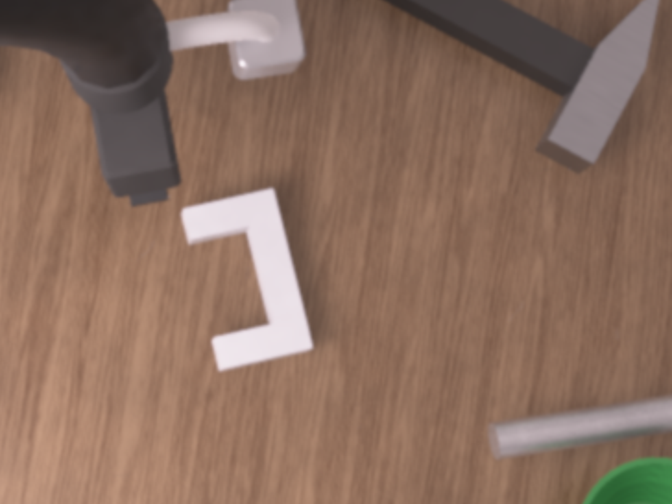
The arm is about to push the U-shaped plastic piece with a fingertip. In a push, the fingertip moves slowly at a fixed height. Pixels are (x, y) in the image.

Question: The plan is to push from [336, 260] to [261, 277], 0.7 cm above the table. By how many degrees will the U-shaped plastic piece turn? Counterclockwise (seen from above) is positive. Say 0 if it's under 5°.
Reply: 0

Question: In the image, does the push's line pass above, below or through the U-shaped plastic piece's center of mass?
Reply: Through it

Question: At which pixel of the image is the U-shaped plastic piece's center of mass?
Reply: [256, 277]
